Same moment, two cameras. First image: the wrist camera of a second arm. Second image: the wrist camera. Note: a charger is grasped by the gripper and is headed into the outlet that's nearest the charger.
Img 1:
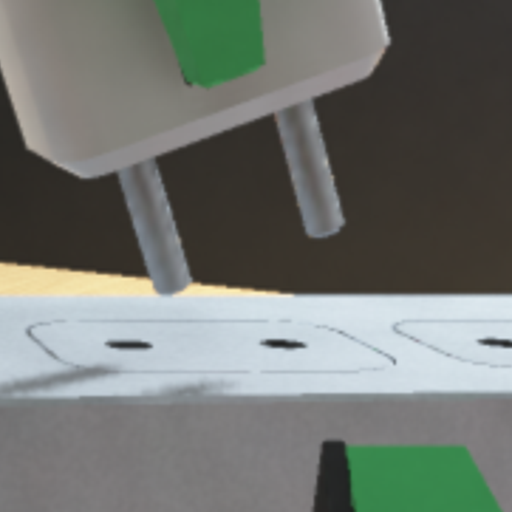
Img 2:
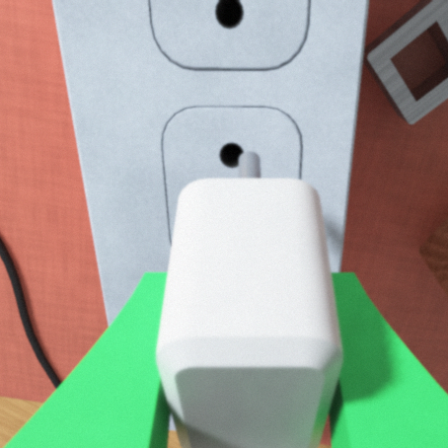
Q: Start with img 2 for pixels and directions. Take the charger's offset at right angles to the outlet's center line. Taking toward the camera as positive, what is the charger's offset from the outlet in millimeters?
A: 3.9 mm
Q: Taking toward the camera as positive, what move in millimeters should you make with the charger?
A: -3.9 mm
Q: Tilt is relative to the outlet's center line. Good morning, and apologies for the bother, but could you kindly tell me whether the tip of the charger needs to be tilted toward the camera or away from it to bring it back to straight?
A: Away
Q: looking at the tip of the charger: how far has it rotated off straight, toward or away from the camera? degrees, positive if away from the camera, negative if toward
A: -20°
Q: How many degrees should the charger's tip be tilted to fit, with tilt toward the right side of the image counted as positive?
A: 5°
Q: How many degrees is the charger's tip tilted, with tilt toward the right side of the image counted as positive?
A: -5°
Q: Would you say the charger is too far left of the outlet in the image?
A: No
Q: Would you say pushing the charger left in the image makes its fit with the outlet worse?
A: No
